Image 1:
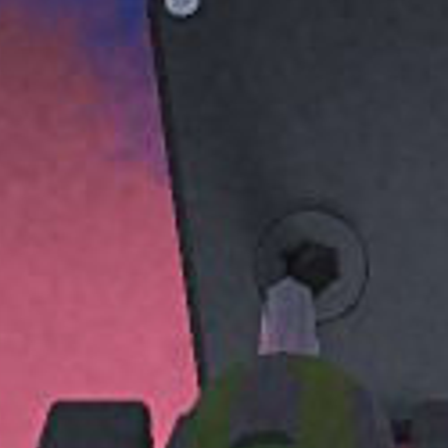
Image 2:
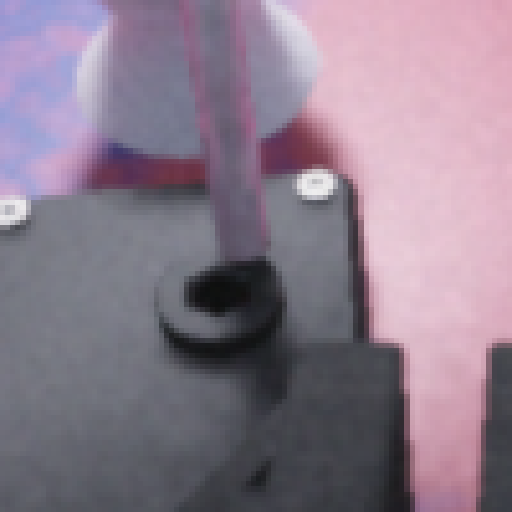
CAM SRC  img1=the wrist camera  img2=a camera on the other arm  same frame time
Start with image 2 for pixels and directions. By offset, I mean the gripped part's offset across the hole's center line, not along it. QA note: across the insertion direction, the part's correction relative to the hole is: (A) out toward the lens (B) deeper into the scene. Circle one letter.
A
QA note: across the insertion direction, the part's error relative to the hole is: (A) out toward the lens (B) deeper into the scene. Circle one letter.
B
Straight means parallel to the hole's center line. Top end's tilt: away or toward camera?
away
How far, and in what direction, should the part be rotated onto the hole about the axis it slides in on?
9 degrees counterclockwise
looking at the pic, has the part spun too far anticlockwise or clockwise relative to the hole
clockwise
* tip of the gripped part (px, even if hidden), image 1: (289, 301)
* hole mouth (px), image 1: (310, 264)
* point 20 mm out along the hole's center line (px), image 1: (301, 230)
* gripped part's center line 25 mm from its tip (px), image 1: (288, 334)
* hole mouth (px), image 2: (218, 290)
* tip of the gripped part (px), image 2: (245, 252)
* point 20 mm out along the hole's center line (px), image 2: (194, 177)
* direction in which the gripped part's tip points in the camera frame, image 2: [0.05, 0.88, 0.48]
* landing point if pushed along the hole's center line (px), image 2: (246, 259)
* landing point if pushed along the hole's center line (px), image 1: (289, 302)
